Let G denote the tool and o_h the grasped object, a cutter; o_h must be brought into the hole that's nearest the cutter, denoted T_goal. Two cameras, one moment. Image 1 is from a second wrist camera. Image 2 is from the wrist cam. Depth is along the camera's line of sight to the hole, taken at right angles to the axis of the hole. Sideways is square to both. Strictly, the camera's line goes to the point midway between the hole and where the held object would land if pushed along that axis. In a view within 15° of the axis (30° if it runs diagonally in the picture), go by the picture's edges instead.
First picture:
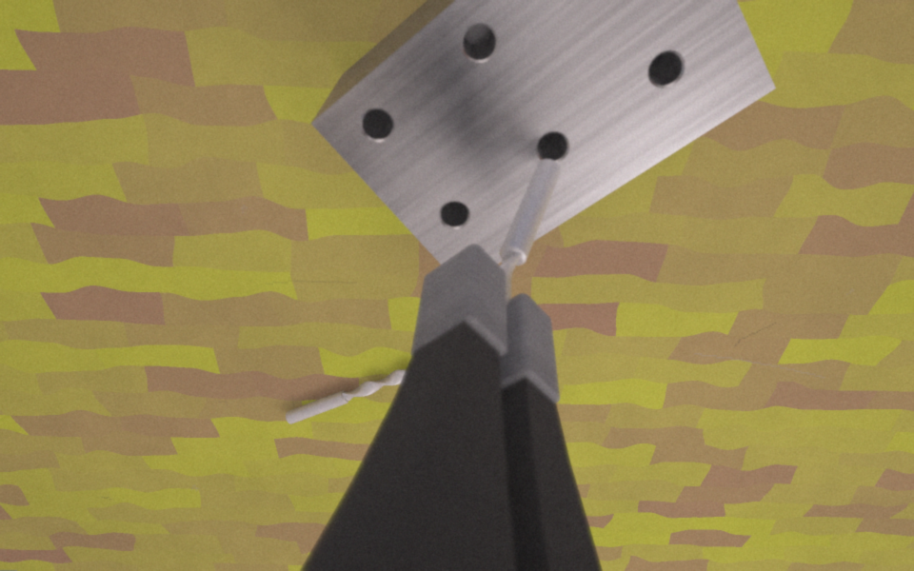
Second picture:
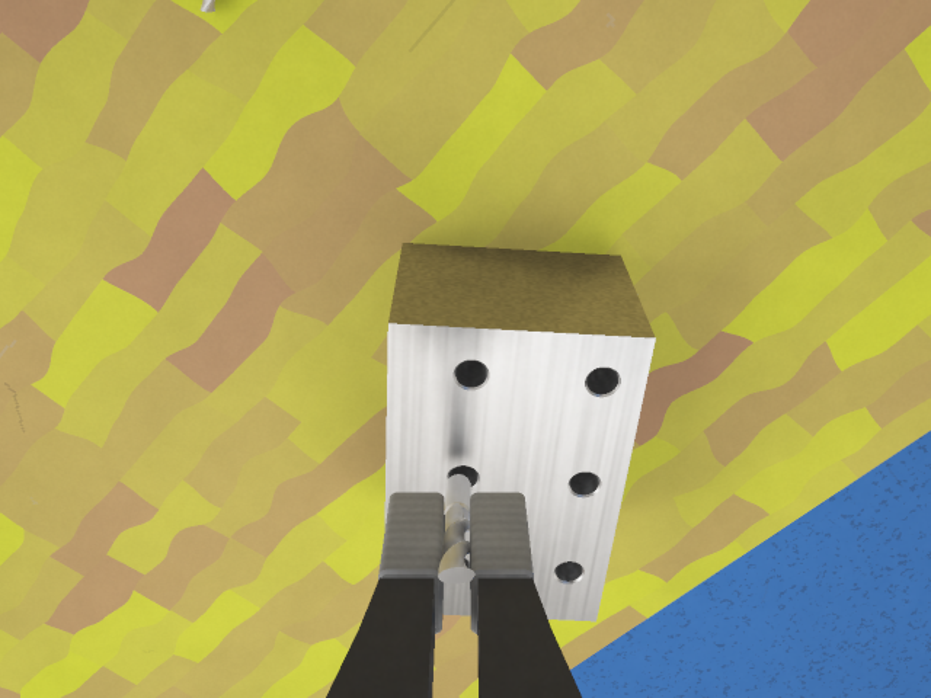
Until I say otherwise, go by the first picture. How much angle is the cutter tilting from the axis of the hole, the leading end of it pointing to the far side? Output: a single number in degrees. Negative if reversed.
-9
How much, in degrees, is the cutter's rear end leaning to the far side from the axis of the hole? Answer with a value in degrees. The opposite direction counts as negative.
+9
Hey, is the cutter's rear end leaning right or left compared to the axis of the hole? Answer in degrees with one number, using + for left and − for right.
+27
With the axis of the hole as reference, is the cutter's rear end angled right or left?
Left
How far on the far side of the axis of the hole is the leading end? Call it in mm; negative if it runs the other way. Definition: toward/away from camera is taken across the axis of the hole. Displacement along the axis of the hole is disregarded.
+1.7
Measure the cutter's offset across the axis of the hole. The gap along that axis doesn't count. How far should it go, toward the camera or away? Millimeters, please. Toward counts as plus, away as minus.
+1.7 mm
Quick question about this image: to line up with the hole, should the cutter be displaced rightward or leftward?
It should be displaced rightward.
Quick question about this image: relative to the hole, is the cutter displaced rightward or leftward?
It's displaced leftward.
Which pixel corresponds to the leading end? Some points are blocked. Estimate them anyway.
(549, 167)
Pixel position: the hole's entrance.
(552, 147)
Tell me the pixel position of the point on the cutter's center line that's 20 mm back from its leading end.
(523, 231)
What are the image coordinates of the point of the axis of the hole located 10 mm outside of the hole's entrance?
(559, 165)
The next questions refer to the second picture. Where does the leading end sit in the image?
(458, 485)
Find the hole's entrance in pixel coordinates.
(463, 478)
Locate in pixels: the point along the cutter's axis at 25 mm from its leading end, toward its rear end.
(457, 513)
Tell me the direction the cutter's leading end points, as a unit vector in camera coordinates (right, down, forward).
[0.00, -0.04, 1.00]
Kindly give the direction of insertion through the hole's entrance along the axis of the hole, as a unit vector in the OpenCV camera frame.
[0.00, -0.50, 0.87]
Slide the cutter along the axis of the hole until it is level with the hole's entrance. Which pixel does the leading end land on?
(458, 470)
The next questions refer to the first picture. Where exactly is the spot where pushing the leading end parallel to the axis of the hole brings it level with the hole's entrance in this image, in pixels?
(546, 158)
